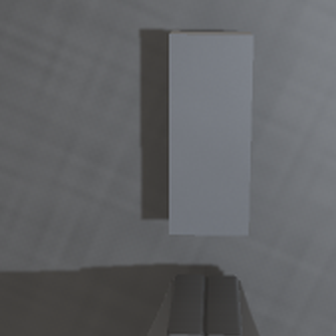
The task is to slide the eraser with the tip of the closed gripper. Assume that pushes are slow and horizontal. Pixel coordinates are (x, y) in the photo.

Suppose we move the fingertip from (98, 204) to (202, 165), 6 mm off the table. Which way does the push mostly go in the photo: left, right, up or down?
right

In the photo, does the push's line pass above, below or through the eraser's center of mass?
Below it

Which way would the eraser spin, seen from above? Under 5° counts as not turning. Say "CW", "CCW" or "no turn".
CCW
